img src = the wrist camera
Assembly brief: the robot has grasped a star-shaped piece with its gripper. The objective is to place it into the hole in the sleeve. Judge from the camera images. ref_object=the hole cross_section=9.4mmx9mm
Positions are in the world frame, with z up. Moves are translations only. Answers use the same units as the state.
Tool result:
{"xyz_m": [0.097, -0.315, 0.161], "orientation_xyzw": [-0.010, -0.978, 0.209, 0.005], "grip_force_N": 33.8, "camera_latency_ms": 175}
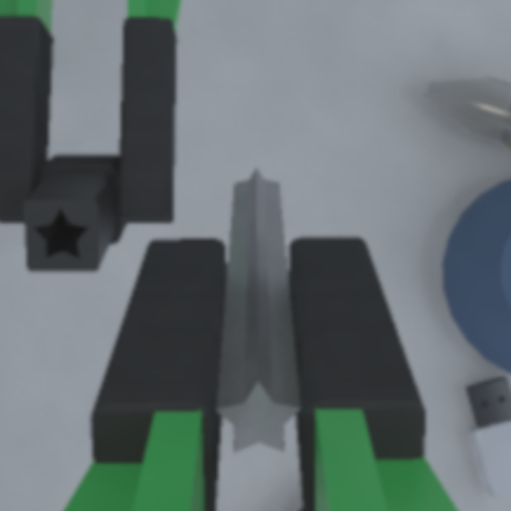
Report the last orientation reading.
[-0.010, -0.978, 0.209, 0.005]
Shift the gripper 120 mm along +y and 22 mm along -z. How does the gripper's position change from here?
[0.000, 0.120, -0.022]
